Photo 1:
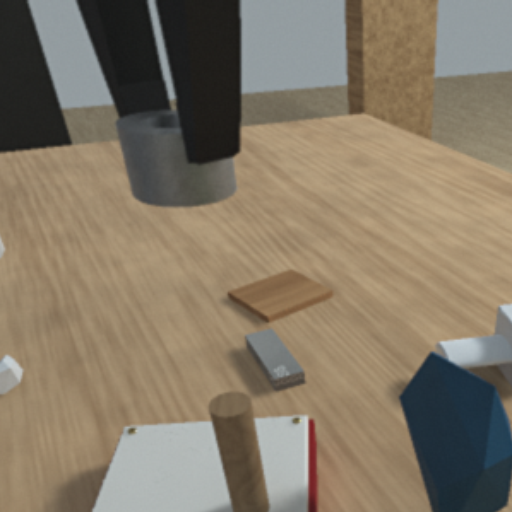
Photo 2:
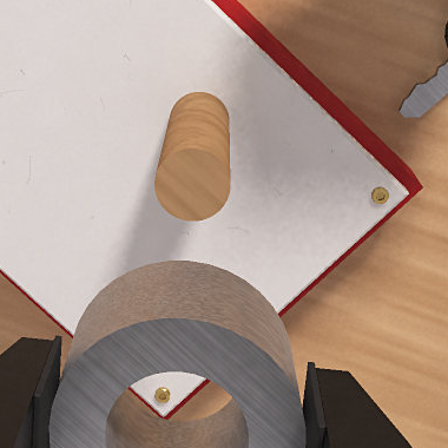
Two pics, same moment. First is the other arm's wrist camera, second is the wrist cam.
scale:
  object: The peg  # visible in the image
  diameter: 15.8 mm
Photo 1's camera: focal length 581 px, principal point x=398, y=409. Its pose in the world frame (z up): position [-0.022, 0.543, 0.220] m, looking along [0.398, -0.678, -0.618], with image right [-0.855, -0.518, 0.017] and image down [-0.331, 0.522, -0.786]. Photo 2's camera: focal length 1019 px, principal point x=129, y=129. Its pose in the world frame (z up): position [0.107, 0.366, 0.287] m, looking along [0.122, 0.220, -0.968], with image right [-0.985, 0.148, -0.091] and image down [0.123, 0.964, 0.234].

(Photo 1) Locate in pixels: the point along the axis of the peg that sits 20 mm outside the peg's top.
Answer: x=220, y=359
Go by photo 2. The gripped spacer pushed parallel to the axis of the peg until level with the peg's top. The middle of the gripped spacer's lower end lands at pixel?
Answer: x=197, y=188
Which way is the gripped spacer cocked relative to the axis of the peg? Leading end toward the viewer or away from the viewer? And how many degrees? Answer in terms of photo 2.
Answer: Away, 1°
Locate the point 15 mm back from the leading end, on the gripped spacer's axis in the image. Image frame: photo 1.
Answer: x=175, y=136
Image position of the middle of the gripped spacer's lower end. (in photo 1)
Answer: x=185, y=190
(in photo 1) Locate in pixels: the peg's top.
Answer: x=229, y=403
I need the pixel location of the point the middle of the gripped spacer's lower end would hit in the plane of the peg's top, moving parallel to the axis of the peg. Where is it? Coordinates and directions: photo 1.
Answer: x=230, y=405
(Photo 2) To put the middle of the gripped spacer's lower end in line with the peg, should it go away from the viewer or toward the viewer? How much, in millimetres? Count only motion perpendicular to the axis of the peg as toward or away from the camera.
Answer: Toward, 0.5 mm
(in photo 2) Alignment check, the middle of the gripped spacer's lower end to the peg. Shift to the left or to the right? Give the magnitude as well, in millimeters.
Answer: Left, 1.1 mm
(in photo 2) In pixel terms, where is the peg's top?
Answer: x=192, y=185
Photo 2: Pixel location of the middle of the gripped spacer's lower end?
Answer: x=180, y=364
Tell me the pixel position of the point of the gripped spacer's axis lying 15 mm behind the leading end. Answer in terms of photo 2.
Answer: x=177, y=421
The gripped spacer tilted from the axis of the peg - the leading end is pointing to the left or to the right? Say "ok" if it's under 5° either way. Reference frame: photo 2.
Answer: ok
